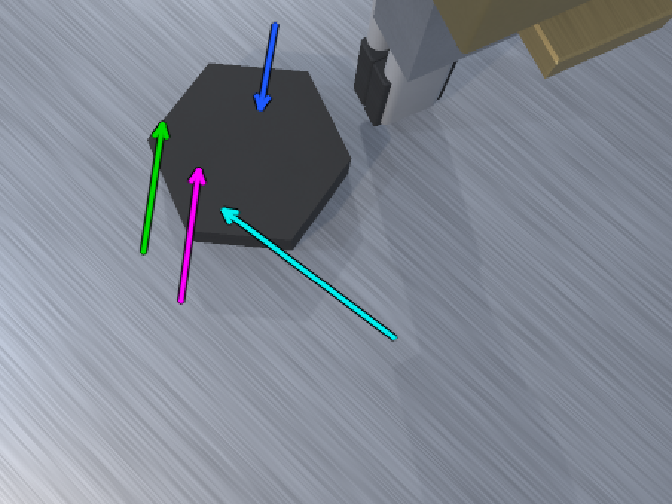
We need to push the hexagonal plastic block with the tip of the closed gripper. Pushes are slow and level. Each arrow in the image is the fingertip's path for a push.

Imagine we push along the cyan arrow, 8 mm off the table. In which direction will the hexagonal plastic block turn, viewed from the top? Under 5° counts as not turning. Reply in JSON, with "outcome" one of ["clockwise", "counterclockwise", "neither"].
{"outcome": "clockwise"}
